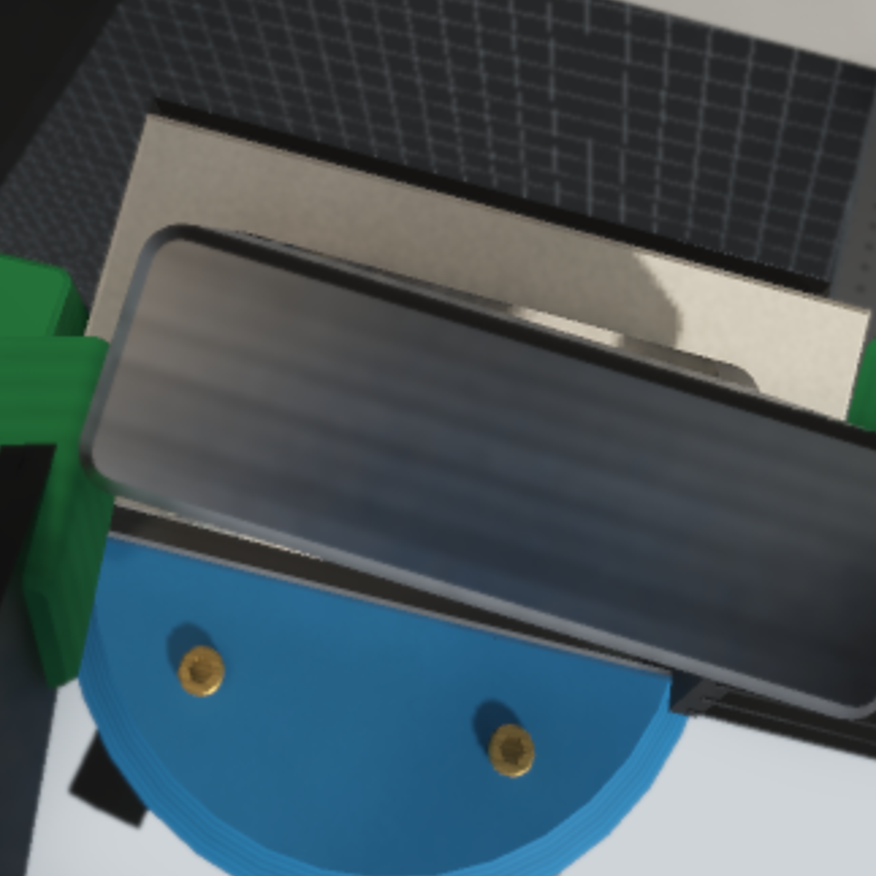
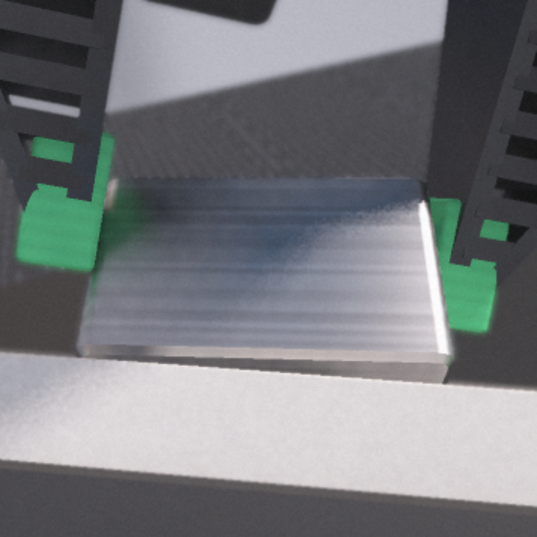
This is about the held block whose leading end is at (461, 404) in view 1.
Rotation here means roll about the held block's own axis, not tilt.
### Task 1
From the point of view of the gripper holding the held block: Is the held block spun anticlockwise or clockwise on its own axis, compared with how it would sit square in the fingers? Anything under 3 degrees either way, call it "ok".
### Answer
clockwise
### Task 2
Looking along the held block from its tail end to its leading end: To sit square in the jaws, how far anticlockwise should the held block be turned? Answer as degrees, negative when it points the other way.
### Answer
17
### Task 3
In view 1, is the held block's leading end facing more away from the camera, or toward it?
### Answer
away
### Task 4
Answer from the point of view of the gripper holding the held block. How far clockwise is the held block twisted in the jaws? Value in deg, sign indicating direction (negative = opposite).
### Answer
17
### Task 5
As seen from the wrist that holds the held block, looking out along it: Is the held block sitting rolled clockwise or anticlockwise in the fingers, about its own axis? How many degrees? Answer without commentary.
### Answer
clockwise, 17 degrees
